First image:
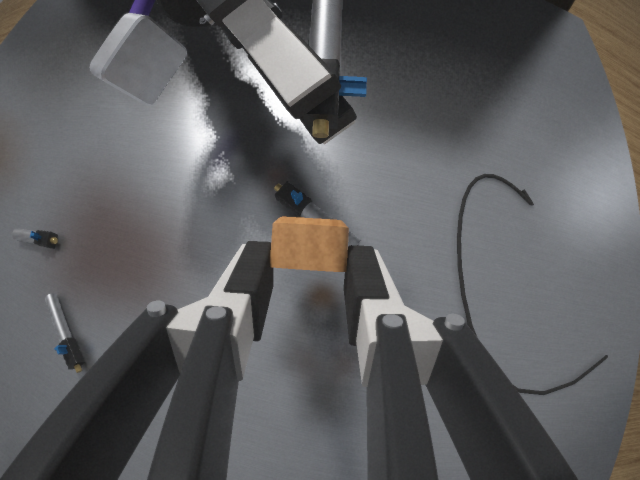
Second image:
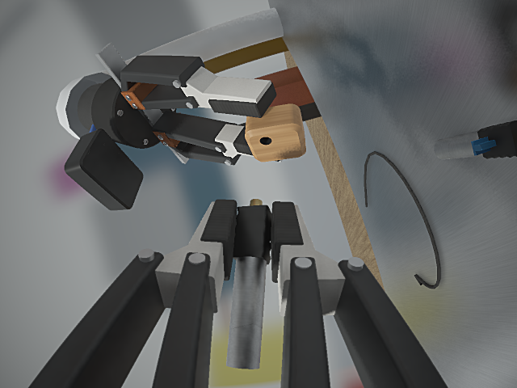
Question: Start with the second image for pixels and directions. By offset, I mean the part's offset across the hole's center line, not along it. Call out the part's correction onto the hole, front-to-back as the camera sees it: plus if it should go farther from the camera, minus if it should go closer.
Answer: -8.0 mm
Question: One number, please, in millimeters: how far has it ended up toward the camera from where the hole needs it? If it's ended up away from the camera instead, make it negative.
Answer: -8.0 mm
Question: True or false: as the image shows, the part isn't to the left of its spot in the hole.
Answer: False
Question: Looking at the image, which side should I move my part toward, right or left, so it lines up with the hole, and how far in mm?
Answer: Right, 3.3 mm
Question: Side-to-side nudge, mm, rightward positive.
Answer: 3.3 mm
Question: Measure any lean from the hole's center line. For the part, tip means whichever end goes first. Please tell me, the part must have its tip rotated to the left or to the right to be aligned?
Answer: To the left.
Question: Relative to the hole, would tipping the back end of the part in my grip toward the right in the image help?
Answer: Yes
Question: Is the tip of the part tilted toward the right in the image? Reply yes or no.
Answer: yes
